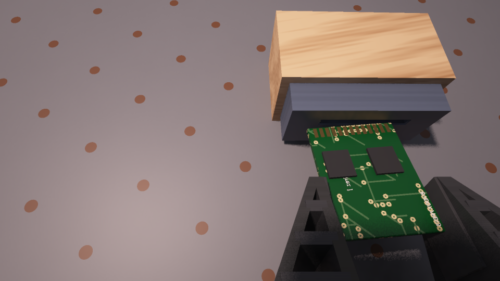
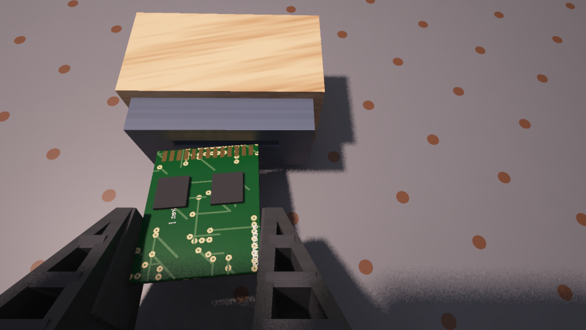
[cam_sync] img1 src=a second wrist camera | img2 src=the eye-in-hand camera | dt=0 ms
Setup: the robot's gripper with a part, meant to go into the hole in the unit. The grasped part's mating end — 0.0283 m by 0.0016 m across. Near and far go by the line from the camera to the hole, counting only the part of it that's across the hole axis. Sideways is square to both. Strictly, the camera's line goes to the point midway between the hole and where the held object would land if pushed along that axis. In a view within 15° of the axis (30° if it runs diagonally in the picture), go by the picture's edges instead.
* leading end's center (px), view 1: (348, 126)
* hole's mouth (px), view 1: (364, 122)
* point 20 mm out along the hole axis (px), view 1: (377, 180)
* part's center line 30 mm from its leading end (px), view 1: (382, 213)
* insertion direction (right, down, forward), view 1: [-0.02, -0.91, 0.42]
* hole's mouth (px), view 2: (226, 143)
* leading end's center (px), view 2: (208, 148)
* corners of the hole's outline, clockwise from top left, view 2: (172, 141), (278, 141), (278, 146), (176, 146)
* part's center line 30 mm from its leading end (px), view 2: (199, 251)
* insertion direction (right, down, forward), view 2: [-0.02, -0.91, 0.42]
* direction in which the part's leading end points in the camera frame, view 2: [-0.08, -0.81, 0.58]
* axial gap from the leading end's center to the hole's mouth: 1.2 mm
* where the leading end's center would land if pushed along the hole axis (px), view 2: (209, 145)
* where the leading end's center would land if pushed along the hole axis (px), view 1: (347, 123)

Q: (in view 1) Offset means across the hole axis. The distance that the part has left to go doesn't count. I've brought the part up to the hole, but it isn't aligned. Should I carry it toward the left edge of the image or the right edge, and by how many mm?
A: The right edge, 5.1 mm

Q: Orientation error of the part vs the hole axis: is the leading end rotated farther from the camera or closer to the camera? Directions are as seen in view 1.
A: farther

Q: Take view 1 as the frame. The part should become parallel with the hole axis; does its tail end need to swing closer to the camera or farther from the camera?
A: farther

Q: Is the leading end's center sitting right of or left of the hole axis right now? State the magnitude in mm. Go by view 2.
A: left, 4.9 mm

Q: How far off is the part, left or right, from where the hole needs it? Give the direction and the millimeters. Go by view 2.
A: 4.9 mm left
